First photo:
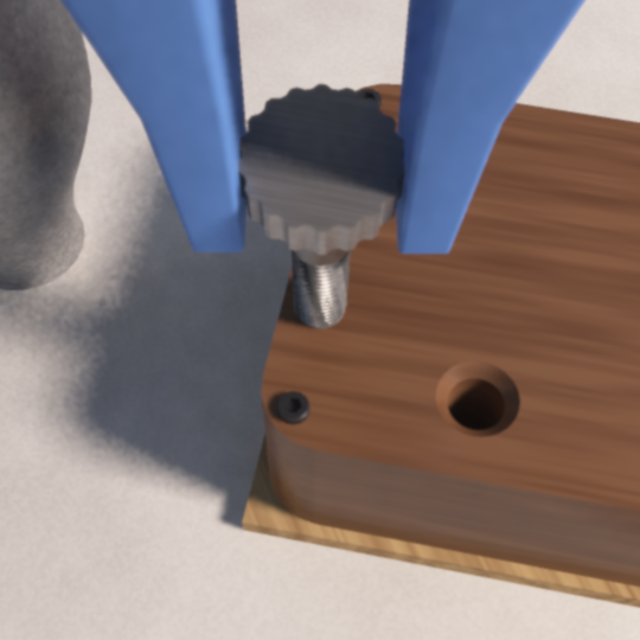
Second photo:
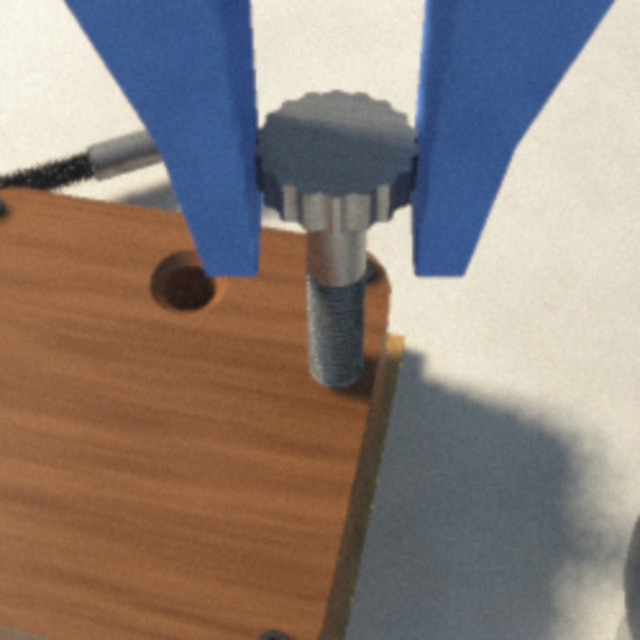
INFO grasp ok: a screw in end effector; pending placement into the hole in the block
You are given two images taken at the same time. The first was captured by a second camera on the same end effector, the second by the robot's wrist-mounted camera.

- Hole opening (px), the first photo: (477, 398)
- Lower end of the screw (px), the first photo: (320, 305)
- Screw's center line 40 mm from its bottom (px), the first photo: (321, 171)
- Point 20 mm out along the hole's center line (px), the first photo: (498, 328)
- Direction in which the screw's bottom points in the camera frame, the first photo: [-0.03, 0.39, 0.92]
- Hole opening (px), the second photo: (188, 282)
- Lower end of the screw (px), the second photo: (336, 367)
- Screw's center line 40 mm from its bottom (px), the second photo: (336, 164)
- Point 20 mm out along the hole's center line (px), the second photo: (172, 204)
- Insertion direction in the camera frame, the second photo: [-0.02, 0.50, 0.87]
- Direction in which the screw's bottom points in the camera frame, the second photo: [-0.02, 0.62, 0.78]
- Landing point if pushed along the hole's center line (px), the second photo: (336, 369)
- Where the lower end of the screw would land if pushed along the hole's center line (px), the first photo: (320, 308)
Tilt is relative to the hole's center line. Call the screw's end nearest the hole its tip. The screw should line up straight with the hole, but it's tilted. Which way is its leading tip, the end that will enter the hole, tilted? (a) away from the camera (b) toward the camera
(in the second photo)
b
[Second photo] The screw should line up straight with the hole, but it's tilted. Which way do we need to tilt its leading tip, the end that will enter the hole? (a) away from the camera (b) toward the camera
a
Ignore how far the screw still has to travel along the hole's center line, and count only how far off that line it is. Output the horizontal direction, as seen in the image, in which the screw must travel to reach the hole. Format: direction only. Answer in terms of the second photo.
left
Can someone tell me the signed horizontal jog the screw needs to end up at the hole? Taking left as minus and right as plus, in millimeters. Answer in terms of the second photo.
-20.5 mm
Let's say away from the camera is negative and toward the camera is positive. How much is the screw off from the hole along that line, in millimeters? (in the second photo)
+18.2 mm
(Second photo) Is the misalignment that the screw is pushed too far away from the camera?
No
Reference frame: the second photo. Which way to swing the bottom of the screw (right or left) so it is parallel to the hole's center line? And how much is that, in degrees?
Right, 1 degree
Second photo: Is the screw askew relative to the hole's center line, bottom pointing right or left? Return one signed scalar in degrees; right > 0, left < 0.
-1
